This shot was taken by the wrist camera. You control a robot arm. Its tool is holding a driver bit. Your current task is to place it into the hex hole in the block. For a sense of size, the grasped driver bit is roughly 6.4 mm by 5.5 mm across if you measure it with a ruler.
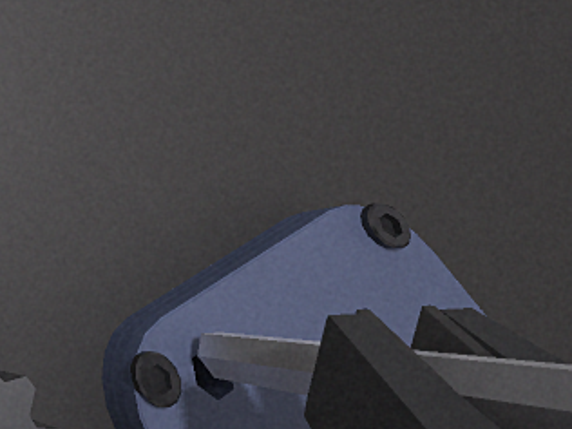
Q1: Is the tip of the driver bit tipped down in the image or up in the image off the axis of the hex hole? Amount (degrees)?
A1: up, 1.2°

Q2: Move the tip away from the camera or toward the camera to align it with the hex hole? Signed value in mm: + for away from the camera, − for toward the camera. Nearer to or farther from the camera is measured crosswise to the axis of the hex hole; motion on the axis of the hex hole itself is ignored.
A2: 0.5

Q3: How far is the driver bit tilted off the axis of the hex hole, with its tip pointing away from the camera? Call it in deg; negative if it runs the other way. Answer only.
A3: 1.2

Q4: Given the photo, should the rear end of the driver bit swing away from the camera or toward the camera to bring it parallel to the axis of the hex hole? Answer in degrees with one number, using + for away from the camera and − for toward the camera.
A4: 1.2

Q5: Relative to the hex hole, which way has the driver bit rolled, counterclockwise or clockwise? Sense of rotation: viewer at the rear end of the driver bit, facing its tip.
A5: clockwise
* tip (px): [216, 354]
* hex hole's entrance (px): [212, 373]
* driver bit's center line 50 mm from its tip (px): [507, 395]
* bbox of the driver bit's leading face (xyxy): [196, 332, 236, 377]
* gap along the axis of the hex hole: 3.0 mm
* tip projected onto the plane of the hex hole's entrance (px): [205, 353]
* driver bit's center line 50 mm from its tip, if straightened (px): [513, 382]
